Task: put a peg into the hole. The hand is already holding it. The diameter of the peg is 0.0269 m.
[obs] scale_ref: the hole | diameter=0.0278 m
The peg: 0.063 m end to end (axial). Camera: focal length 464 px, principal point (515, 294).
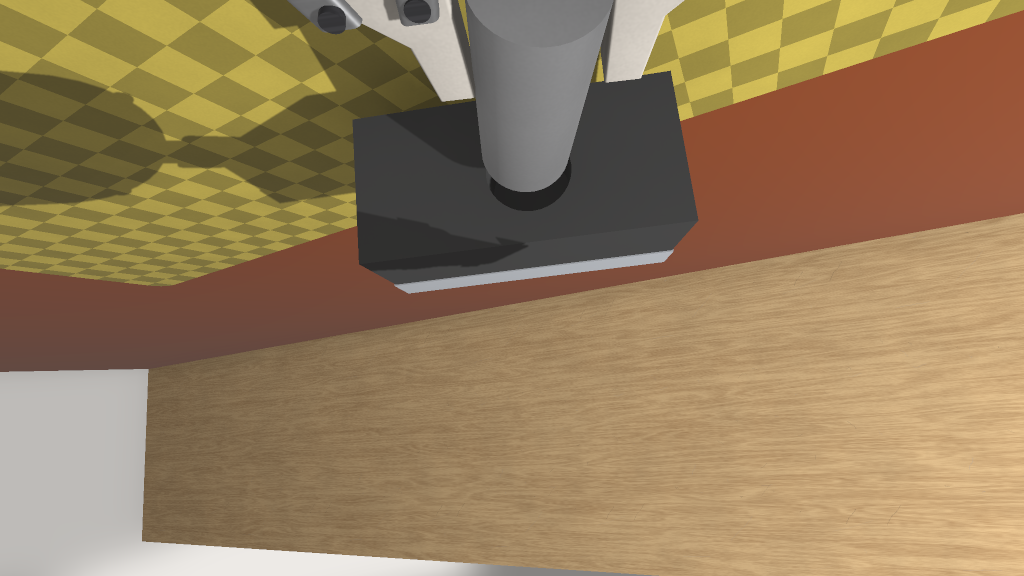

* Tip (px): (525, 150)
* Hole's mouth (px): (528, 170)
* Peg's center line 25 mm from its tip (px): (529, 103)
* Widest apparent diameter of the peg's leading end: 87 px
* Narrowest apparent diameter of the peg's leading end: 80 px
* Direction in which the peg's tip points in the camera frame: [-0.02, 0.18, 0.98]
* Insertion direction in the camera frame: [0.09, 0.17, 0.98]
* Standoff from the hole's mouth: 8 mm
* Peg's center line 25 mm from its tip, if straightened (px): (518, 104)
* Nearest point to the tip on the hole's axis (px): (526, 159)
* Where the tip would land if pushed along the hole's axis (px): (527, 162)
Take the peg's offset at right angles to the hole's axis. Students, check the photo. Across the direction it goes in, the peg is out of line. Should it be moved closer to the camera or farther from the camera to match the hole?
Closer
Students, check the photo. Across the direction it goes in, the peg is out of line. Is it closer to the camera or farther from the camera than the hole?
Farther
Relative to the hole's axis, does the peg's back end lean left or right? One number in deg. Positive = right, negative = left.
7
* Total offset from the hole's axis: 3 mm
